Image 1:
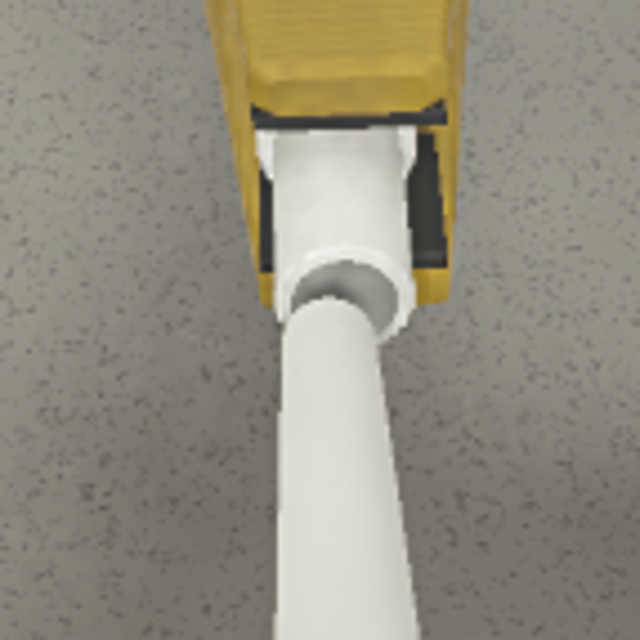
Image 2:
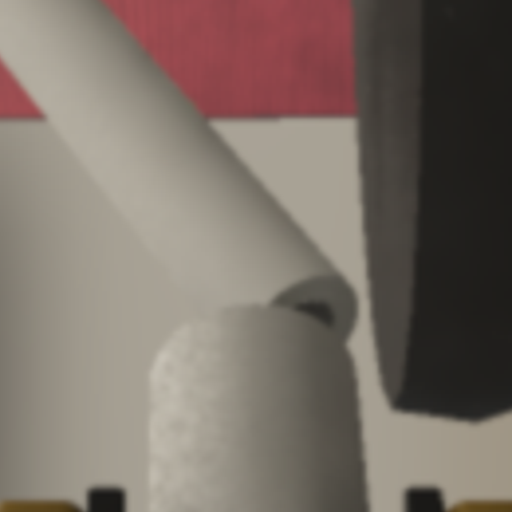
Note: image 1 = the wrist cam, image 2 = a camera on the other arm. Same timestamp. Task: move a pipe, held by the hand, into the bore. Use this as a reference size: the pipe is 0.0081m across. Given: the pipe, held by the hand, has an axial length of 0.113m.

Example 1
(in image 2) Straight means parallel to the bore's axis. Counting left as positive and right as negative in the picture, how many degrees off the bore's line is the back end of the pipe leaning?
29°

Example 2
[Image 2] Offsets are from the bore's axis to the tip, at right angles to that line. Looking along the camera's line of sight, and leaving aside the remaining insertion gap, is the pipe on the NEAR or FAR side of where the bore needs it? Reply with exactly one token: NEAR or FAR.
NEAR

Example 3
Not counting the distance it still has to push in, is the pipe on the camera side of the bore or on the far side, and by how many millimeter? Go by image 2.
On the camera side, 1.3 mm.

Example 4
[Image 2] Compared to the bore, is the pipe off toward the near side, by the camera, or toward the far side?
Toward the near side, 1.3 mm.

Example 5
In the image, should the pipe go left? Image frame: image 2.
Yes
